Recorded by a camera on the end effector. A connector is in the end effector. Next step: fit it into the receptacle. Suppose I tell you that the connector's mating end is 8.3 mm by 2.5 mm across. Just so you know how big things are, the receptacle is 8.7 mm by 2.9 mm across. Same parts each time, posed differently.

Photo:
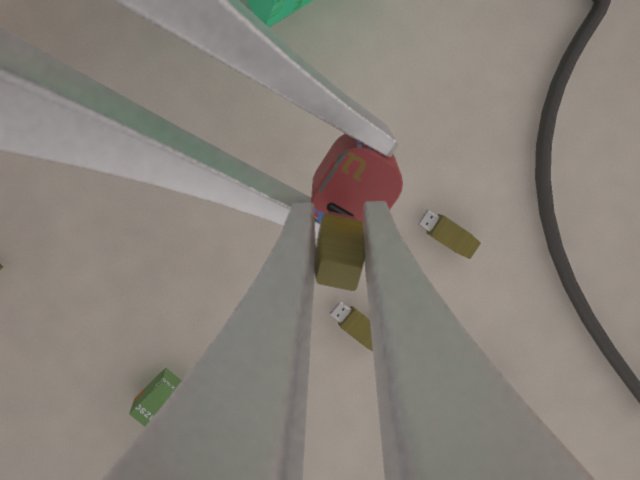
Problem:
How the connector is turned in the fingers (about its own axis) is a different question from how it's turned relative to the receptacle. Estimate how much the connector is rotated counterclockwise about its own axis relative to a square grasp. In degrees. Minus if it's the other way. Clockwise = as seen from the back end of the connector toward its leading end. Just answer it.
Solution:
-14
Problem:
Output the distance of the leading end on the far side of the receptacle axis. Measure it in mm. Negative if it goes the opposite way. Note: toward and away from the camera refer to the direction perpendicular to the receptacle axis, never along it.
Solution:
-0.1
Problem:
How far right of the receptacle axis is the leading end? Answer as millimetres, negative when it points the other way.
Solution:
0.1
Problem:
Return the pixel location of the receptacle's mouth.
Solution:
[340, 212]
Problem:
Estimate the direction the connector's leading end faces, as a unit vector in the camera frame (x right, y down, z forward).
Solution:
[0.06, -0.47, 0.88]

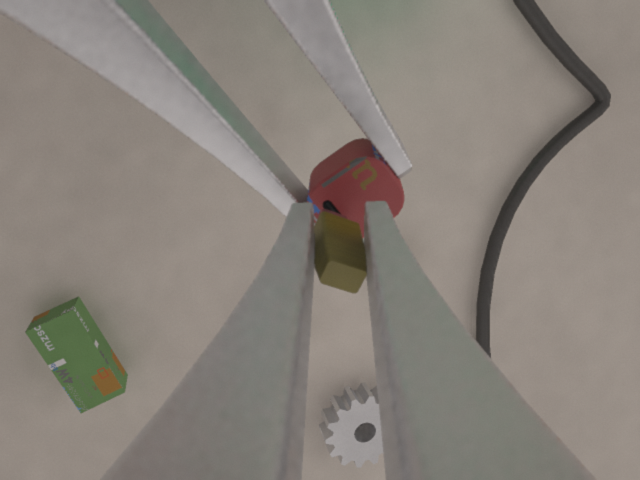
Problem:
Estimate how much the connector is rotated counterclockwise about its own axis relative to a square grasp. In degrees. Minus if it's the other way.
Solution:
-24
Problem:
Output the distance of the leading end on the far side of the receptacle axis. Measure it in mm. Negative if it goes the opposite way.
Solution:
0.0
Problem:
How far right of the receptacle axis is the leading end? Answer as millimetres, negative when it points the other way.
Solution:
-0.1
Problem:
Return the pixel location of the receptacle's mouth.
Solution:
[333, 212]
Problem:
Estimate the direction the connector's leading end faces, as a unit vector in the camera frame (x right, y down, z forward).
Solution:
[-0.04, -0.49, 0.87]

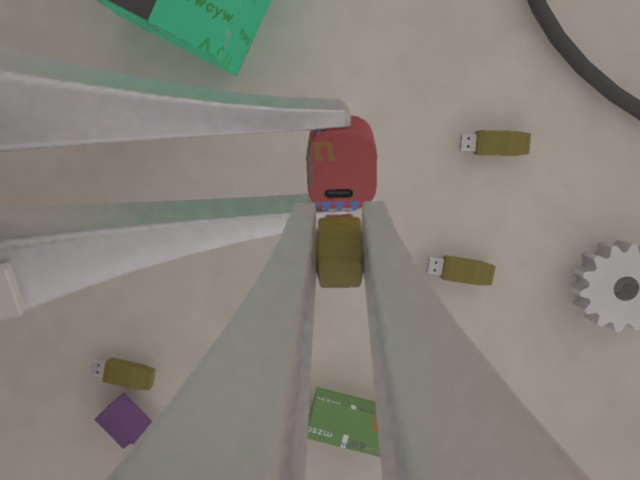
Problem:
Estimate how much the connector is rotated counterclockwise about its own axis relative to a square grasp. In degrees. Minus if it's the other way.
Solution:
0
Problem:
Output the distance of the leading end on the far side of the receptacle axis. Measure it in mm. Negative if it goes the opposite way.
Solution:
0.0
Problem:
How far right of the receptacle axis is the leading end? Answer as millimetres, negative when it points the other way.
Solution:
0.0
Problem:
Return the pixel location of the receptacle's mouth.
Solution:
[338, 193]
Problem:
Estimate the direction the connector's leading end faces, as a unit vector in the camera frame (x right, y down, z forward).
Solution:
[0.04, -0.46, 0.89]

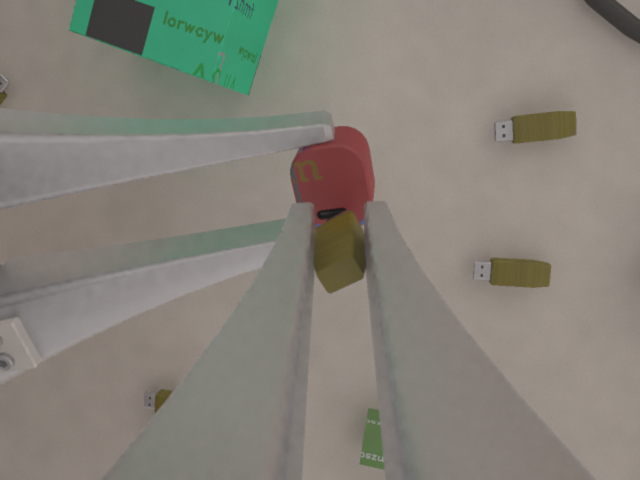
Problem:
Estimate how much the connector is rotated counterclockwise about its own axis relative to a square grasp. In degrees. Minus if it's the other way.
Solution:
28
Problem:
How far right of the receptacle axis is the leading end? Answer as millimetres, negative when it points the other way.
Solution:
2.2
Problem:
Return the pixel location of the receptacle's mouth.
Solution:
[332, 213]
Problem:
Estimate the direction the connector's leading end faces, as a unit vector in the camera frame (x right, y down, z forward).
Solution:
[0.04, -0.46, 0.89]

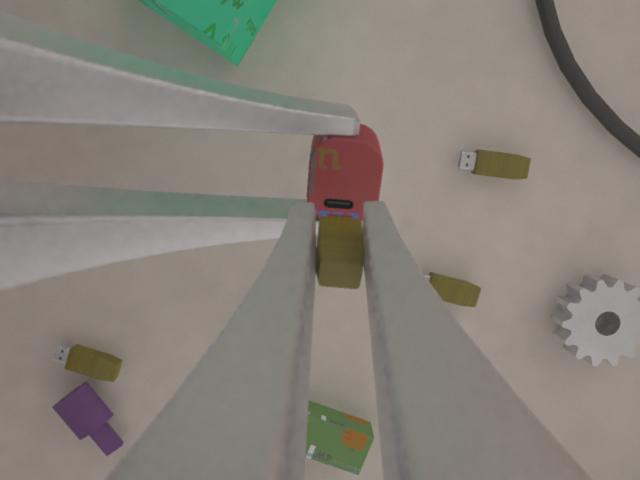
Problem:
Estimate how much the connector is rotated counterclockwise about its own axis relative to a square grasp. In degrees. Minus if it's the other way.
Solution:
-6
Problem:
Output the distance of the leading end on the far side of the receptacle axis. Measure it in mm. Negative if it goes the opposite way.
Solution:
0.1
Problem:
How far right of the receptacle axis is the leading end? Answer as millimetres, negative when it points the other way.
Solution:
0.1
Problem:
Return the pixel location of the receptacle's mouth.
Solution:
[338, 203]
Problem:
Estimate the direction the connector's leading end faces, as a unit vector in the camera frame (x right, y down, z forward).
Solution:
[0.04, -0.46, 0.89]

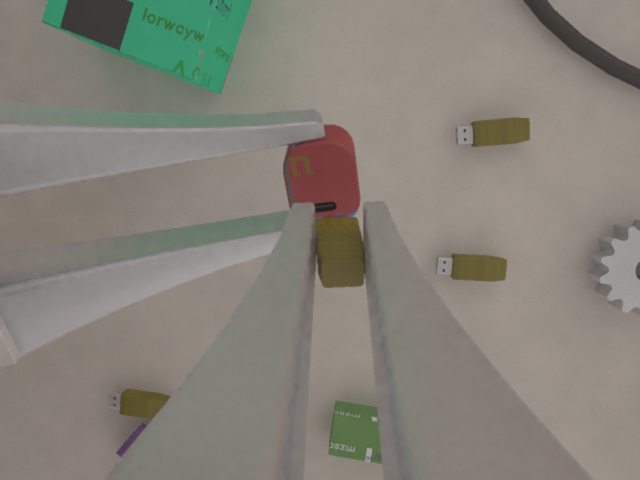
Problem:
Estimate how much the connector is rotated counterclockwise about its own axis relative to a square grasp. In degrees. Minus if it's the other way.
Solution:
0
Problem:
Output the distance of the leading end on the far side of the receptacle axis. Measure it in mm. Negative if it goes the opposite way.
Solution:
-0.9
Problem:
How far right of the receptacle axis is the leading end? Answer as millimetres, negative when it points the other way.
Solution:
3.9
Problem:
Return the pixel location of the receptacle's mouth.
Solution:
[321, 207]
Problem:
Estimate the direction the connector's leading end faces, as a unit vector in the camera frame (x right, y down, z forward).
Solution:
[-0.02, -0.45, 0.89]

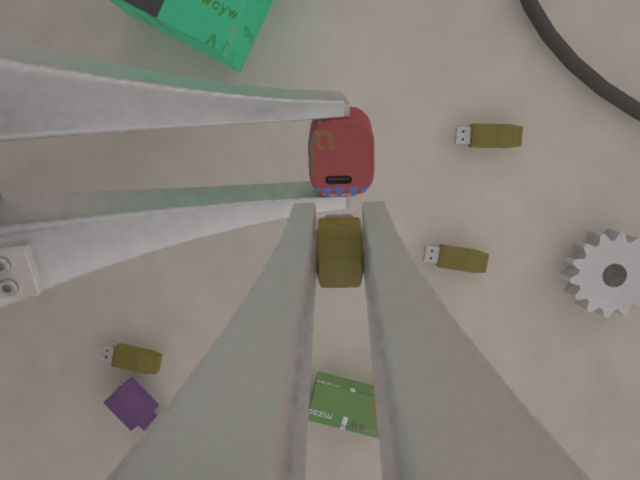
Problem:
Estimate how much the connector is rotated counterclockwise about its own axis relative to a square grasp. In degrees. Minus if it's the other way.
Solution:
0
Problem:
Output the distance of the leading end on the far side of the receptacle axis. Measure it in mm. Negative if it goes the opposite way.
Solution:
0.0
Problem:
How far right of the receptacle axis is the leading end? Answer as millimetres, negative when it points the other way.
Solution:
0.0
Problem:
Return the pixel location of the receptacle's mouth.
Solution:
[338, 179]
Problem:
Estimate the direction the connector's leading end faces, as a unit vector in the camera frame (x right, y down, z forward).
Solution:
[0.04, -0.46, 0.89]

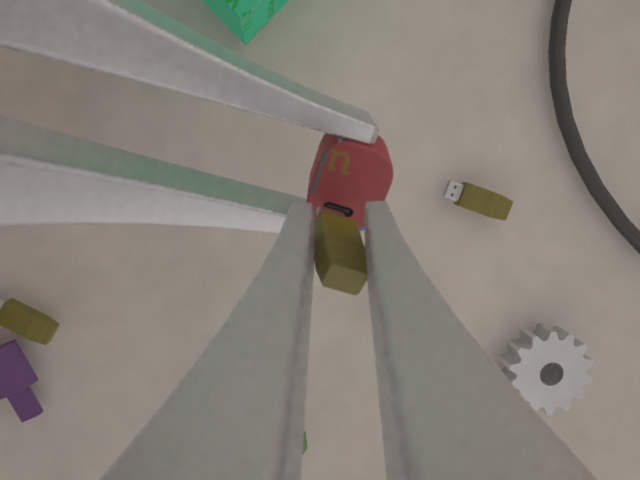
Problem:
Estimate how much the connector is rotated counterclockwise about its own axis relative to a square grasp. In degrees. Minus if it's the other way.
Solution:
-25
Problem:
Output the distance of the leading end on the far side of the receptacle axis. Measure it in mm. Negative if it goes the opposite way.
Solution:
-0.5
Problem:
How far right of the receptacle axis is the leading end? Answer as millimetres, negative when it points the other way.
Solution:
-2.1
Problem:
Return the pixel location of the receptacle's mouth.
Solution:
[338, 209]
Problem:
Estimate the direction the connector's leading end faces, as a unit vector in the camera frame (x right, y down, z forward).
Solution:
[-0.08, -0.54, 0.84]
